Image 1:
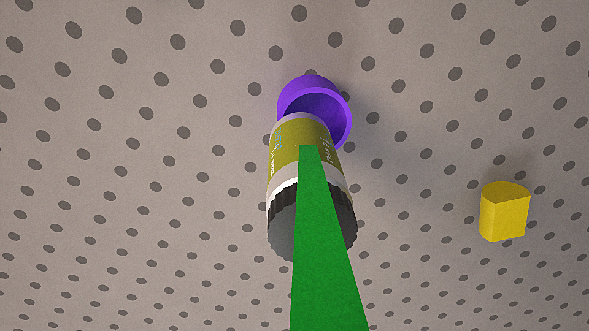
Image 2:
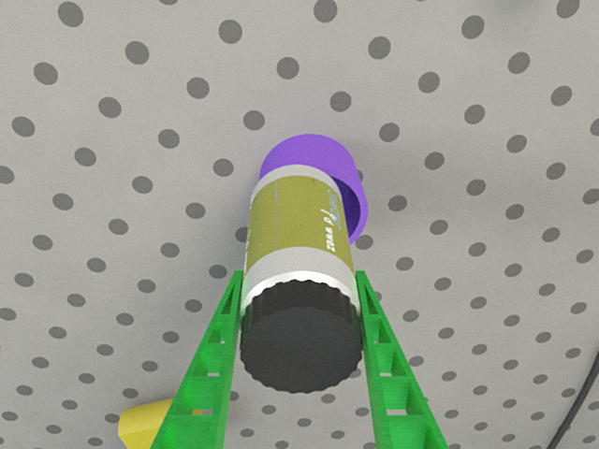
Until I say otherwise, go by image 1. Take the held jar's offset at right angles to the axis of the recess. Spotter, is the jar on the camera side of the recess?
No

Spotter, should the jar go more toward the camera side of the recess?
Yes

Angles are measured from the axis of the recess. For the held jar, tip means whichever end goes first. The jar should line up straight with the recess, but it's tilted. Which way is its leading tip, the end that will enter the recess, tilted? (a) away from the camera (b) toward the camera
b

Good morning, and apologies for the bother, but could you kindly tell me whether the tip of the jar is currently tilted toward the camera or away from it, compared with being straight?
Toward

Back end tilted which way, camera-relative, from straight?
Away from the camera.

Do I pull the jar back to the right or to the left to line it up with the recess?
right

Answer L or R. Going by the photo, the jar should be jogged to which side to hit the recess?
R

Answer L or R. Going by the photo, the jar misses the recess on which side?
L
